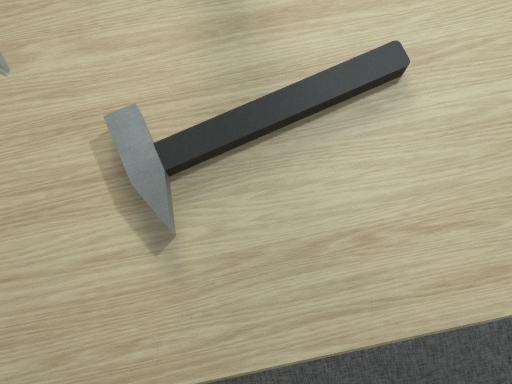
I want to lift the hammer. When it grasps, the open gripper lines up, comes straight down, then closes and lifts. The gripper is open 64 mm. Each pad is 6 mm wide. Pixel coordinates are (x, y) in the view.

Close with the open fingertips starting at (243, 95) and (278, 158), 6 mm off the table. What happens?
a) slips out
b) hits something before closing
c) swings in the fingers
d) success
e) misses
c

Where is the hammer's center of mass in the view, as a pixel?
(160, 155)
